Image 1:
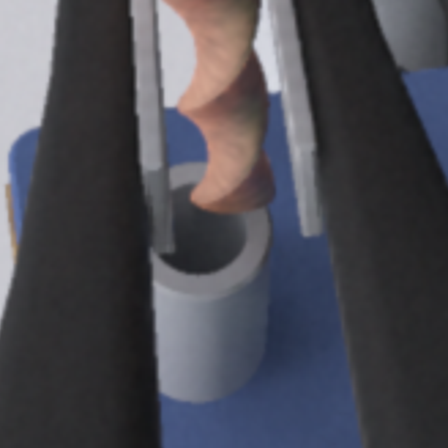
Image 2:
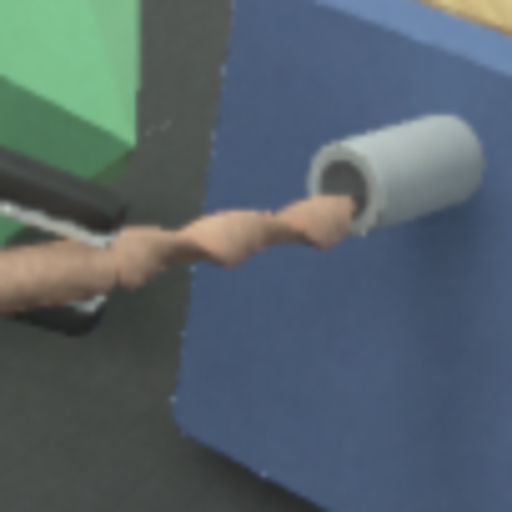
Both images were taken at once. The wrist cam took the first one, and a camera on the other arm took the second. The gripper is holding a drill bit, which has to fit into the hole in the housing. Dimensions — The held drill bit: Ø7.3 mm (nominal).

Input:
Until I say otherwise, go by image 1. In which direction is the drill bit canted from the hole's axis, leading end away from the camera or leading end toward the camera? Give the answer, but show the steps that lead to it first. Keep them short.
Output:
Leading end at [233, 195]
30 mm back along its center line: [215, 34]
If it were straight, that would be at [239, 13]
The difference has a component of 20.9 px toward the camera
At about 11.86 px/mm, that's 20.9 / 11.86 = 1.8 mm
Its back end leans asin(1.8 / 30) = 3° that way, so its leading end points away from the camera
Answer: away
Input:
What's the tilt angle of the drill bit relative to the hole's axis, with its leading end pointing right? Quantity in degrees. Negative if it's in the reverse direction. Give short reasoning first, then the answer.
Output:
Leading end at [233, 195]
30 mm back along its center line: [215, 34]
If it were straight, that would be at [239, 13]
The difference has a component of 23.7 px left
At about 13.6 px/mm, that's 23.7 / 13.6 = 1.7 mm
Its back end leans asin(1.7 / 30) = 3° that way, so its leading end points right
Answer: 3
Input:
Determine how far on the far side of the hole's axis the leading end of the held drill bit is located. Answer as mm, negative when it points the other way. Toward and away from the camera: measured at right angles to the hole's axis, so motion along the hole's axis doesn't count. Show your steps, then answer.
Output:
Image 1: leading end at [233, 195], hole at [198, 228]
Image 2: leading end at [340, 219], hole at [343, 190]
Let g be the gap along the axis, d the offset away from image 1's camera, and s the offset to the right in image 1
s ≈ 2.9 mm
In image 1 it looks 2.7 mm out along the axis: 0.42 g + 0.91 d - 0.02 s = 2.7
In image 2 it looks 1.6 mm out along the axis: 0.64 g - 0.55 d + 0.53 s = 1.6
Solving: g = 1.9 mm, d = 2.1 mm
Answer: 2.1
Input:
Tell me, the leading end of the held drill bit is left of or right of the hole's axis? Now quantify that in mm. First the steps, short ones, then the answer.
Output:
Leading end at [233, 195], hole at [198, 228]
Gap along the axis ≈ 1.9 mm
Pushed straight in, it lands at [233, 205]
Its miss has a component of 34.3 px right
Scale that way ≈ 11.66 px/mm
Offset = 34.3 / 11.66 = 2.9 mm
Answer: 2.9 mm right
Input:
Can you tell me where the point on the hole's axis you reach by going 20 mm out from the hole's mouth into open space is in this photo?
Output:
[198, 116]
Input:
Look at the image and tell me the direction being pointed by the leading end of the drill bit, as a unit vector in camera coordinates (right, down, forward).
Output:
[0.02, 0.55, 0.84]
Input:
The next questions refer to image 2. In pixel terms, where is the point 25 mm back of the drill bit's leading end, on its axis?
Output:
[214, 243]
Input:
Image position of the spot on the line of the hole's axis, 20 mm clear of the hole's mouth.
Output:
[248, 219]
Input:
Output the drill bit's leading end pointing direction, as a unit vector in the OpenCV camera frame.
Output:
[0.69, -0.08, 0.72]
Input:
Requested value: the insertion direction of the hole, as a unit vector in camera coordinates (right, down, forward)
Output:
[0.66, -0.16, 0.73]
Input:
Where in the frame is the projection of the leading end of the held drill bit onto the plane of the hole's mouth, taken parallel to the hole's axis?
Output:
[349, 217]
